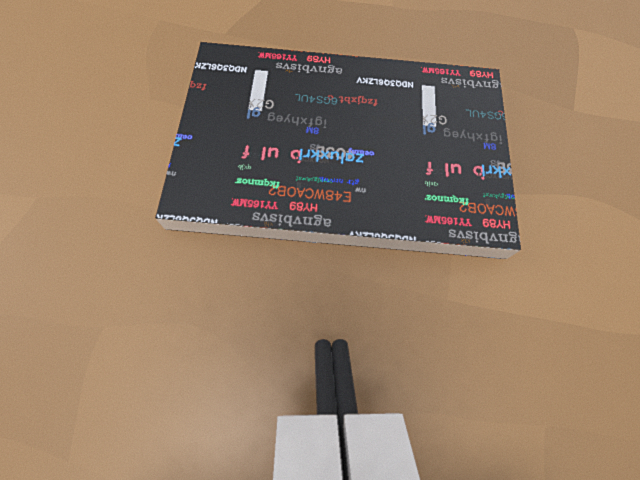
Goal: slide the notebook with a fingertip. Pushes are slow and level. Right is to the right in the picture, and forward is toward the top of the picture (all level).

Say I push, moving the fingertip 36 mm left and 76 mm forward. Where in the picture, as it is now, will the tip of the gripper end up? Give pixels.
[247, 166]

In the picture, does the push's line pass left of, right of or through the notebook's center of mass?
Left of it

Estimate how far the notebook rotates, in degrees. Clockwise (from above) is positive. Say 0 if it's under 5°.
20
